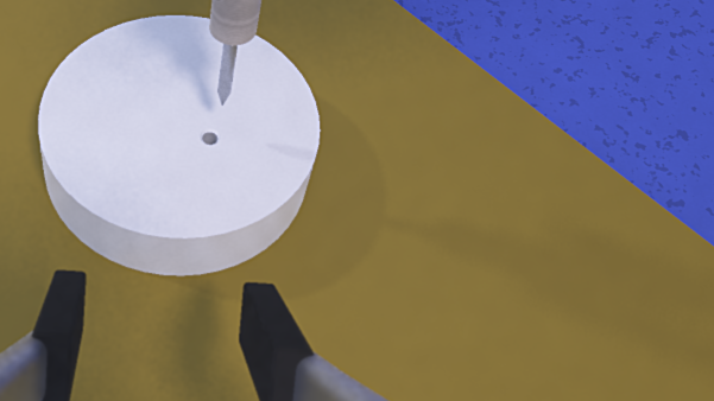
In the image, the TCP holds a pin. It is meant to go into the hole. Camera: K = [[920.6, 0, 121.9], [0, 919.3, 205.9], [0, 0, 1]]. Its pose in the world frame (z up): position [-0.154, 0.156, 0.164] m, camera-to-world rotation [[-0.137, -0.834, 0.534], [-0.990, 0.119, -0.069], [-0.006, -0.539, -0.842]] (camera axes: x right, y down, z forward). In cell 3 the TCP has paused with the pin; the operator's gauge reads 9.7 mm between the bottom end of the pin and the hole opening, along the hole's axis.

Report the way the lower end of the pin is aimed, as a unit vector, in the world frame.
[-0.04, 0.01, -1.00]
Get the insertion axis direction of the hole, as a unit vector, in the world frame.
[0.00, 0.00, -1.00]
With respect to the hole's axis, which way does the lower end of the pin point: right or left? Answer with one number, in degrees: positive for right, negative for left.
0
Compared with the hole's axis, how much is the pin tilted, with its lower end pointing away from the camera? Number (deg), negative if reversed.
-2
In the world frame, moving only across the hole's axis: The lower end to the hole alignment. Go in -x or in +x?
-x
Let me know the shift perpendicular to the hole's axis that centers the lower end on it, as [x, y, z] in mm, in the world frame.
[-1.1, 2.2, 0.0]
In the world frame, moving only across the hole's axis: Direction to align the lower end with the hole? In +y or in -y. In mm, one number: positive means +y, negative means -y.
2.2
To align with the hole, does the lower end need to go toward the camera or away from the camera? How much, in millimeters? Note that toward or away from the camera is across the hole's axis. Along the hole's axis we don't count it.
1.7 mm toward
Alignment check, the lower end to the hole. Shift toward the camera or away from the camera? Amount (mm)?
1.7 mm toward
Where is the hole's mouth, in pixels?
(210,136)
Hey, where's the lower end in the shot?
(222,104)
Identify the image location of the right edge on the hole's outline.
(218,137)
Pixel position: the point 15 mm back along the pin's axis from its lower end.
(229,56)
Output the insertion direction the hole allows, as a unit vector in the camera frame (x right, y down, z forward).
[0.01, 0.54, 0.84]
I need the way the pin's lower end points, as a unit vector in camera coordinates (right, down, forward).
[0.00, 0.57, 0.82]
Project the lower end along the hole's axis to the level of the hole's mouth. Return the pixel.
(218,131)
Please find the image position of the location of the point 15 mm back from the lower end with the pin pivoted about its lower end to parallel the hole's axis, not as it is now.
(228,58)
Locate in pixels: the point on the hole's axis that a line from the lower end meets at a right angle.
(213,109)
